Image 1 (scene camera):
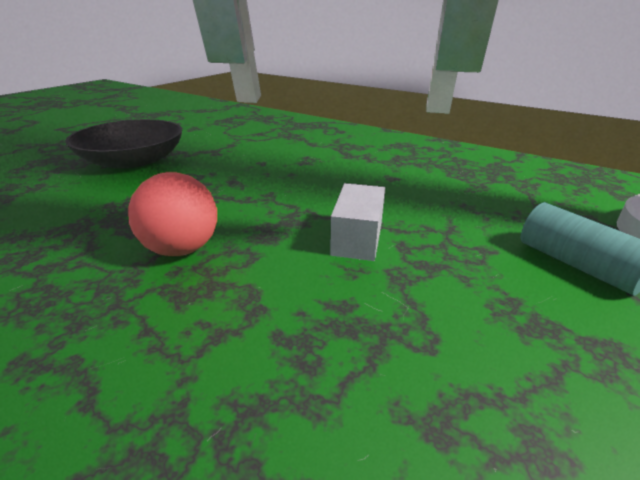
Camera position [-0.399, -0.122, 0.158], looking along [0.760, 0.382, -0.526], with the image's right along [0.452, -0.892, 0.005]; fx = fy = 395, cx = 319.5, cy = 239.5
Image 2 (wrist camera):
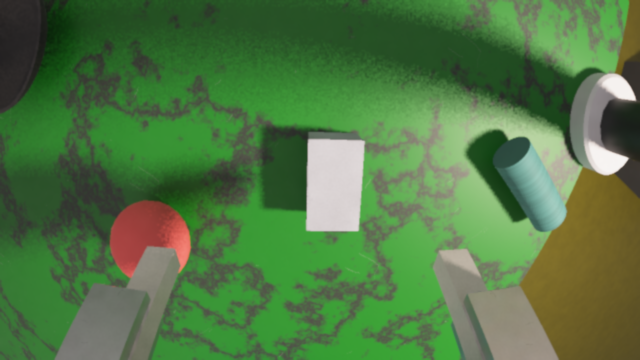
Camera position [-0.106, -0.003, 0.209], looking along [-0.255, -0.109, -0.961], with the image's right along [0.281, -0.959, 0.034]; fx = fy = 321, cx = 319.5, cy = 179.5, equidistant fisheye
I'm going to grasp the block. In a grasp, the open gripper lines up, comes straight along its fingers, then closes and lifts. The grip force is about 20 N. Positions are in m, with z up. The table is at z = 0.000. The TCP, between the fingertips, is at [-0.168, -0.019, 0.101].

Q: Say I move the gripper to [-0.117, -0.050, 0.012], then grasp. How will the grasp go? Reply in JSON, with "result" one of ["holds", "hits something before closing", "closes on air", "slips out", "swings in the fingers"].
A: {"result": "slips out"}

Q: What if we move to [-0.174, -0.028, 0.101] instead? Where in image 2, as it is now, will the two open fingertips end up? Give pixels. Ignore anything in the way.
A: [196, 274] and [446, 274]

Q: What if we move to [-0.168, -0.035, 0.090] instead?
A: [220, 254] and [455, 253]

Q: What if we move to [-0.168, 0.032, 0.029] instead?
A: [147, 176] and [313, 178]

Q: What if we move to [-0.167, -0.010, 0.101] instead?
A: [157, 247] and [416, 252]
